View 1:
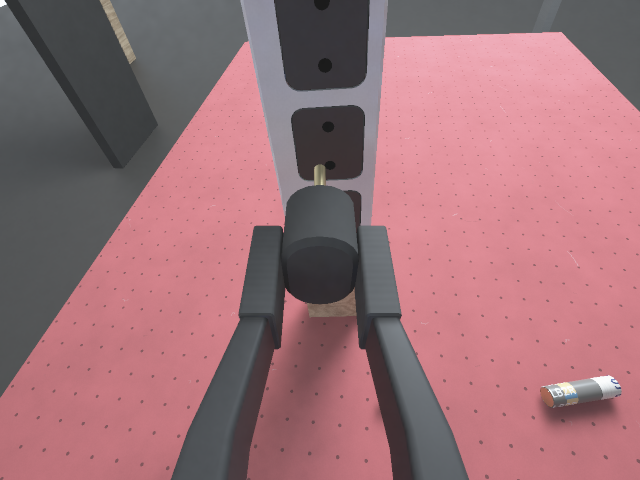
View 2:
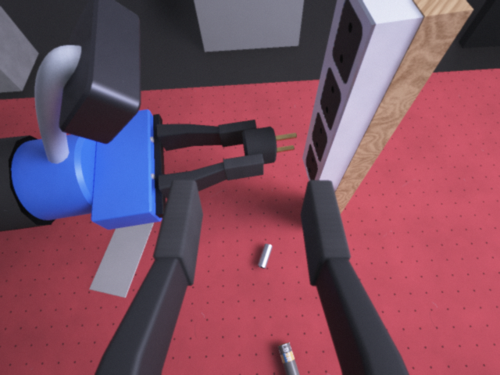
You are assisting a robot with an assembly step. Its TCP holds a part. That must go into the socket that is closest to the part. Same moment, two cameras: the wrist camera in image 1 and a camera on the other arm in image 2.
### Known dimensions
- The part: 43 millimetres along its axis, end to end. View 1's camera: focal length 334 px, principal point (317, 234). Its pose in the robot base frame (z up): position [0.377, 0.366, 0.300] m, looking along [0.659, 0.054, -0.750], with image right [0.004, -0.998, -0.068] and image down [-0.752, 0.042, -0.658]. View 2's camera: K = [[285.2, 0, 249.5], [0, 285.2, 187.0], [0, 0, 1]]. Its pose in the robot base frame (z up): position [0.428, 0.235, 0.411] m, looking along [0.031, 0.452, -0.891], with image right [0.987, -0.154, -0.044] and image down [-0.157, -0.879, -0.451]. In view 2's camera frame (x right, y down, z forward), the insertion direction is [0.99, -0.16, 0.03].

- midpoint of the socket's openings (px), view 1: (329, 147)
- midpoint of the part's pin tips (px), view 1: (319, 187)
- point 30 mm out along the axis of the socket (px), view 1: (330, 195)
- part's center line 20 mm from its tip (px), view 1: (319, 224)
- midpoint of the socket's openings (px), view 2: (318, 137)
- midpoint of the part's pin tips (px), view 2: (295, 141)
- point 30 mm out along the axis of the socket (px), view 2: (282, 143)
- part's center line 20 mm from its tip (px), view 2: (271, 145)
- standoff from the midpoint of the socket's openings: 18.3 mm
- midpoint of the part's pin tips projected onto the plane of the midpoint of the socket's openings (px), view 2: (316, 138)
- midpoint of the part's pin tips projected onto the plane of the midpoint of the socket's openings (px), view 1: (319, 159)
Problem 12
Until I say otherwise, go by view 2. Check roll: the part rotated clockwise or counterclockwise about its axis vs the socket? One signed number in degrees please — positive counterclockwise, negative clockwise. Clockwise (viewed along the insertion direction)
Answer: -4
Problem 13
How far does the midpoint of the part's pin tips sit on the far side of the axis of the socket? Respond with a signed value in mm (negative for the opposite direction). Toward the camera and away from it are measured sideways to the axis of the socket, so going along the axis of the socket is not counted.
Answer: 7.5
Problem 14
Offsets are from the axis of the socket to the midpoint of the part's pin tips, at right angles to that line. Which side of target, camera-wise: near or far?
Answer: Far.
